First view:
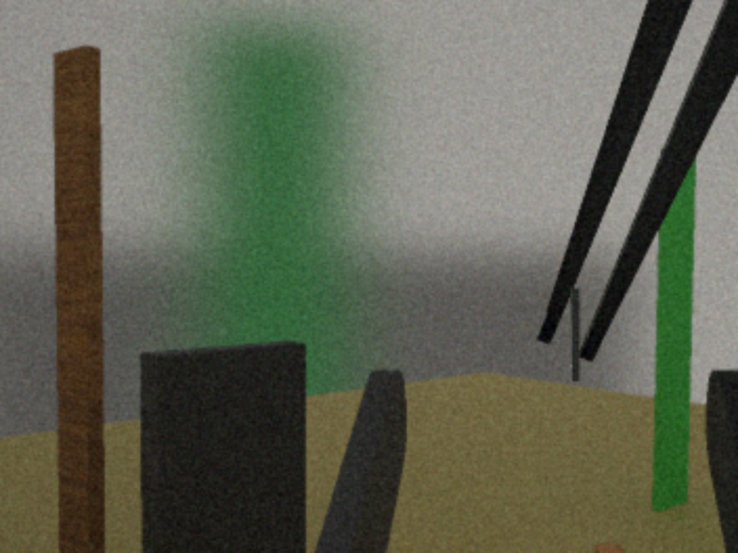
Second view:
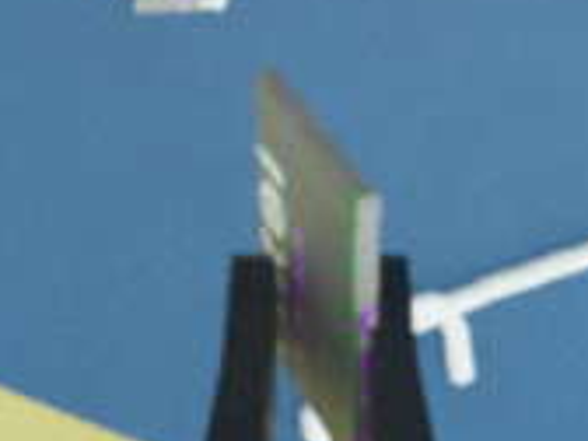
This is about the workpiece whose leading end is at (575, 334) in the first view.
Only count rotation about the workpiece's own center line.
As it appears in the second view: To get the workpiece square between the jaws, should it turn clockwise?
yes
